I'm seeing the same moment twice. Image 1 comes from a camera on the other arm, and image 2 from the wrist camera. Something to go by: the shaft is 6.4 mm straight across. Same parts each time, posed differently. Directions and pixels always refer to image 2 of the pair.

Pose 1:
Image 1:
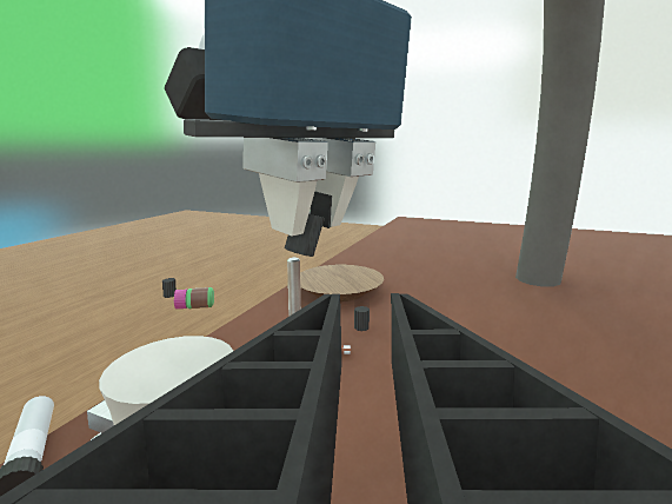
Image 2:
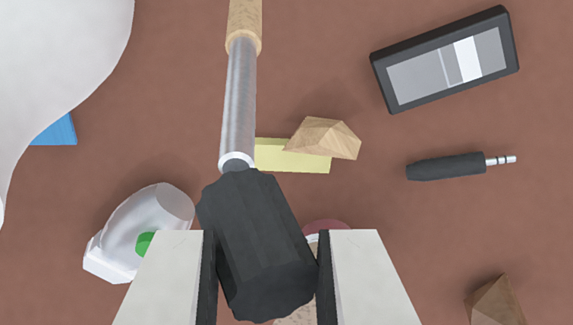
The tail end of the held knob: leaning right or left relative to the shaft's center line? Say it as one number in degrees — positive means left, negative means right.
-19
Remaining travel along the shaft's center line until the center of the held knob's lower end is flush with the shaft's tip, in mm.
4.0 mm

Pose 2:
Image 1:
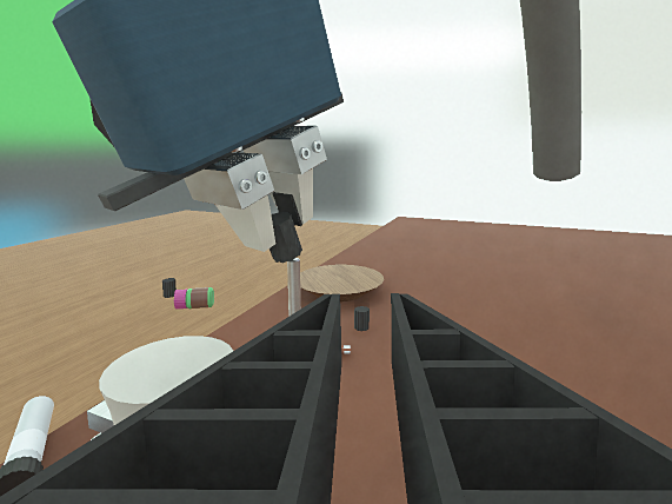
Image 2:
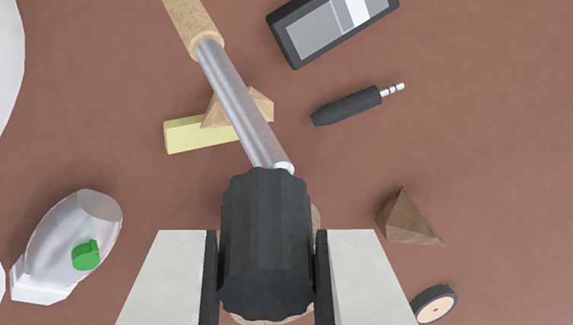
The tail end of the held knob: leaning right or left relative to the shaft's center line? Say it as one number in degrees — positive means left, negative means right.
20
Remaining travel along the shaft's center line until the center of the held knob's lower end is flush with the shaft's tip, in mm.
3.3 mm
